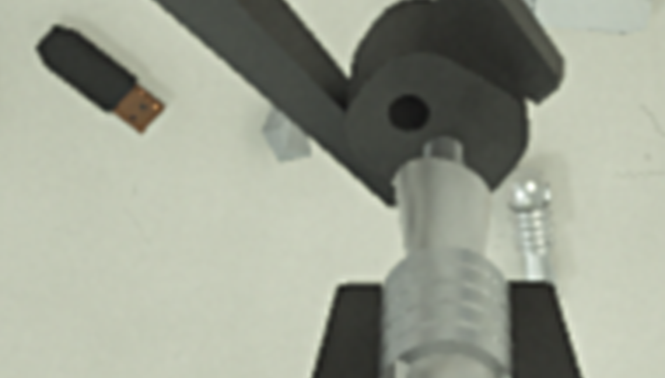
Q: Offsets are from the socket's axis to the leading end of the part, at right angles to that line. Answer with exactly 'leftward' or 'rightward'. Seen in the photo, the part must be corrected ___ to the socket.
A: leftward

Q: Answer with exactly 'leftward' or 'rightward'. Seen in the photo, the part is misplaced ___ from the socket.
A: rightward

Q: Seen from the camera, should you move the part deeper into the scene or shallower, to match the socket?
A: Shallower

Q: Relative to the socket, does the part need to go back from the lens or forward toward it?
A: Forward toward the lens, 5 mm.
